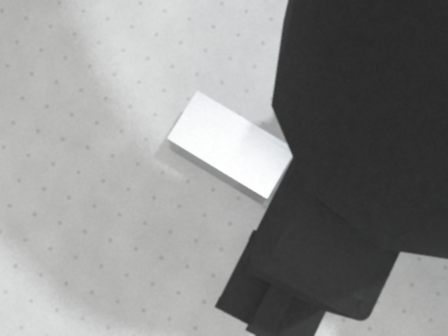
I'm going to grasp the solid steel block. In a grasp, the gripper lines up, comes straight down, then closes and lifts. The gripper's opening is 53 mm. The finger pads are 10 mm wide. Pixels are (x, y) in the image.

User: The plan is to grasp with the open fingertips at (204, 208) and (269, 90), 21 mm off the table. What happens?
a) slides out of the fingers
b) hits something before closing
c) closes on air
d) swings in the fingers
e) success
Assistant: e
